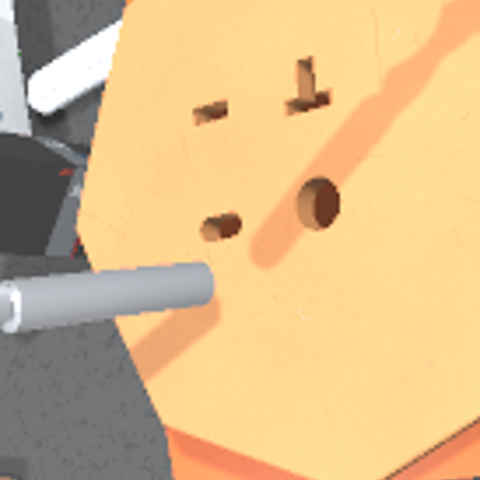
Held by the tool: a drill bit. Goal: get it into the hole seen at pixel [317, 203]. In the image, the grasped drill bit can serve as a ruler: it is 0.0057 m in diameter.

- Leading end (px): (203, 283)
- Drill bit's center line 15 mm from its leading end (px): (114, 293)
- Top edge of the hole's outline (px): (320, 177)
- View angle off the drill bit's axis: 47°
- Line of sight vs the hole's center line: 32°
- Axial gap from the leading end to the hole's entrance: 7.4 mm
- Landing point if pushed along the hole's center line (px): (236, 283)
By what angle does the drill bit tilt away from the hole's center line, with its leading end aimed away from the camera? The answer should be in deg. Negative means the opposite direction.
-9
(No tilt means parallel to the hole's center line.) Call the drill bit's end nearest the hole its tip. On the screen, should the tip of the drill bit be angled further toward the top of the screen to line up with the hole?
No
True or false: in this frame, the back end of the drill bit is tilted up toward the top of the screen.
False
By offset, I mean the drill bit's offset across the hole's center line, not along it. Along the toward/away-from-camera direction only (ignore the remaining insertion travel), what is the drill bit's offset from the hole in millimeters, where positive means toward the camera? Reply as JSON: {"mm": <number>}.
{"mm": -12.2}
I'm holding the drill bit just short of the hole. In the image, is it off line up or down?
down
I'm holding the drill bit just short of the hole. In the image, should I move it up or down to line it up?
up
